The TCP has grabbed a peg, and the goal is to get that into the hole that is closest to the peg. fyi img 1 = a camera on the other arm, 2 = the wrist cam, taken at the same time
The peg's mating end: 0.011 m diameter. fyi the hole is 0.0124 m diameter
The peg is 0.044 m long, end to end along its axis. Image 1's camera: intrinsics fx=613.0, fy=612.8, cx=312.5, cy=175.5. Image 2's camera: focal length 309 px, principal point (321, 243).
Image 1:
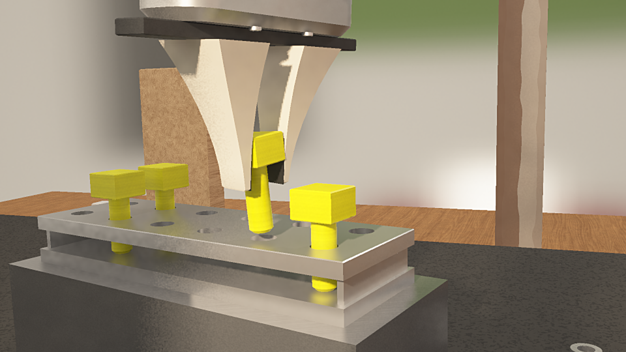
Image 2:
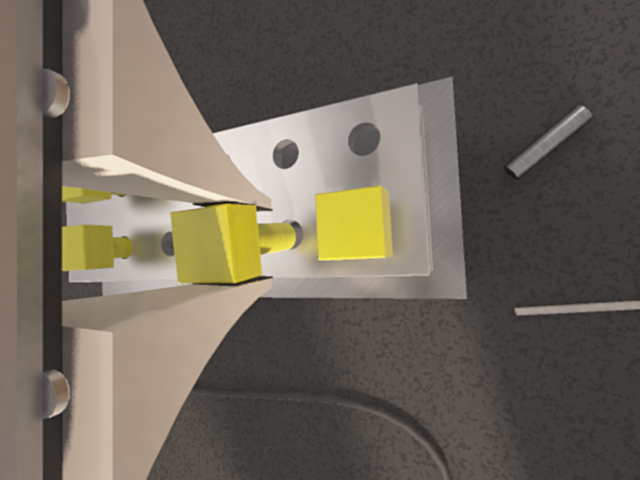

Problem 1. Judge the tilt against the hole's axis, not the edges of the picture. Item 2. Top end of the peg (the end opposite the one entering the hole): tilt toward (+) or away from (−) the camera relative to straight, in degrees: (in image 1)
2°
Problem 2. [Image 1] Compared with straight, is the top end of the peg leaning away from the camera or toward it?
Toward
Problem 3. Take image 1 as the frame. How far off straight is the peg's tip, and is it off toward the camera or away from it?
2°, away from the camera
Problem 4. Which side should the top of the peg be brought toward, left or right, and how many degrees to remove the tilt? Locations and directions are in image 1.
Right, 4°
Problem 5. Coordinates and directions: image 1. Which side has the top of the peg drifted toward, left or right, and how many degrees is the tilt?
Left, 4°
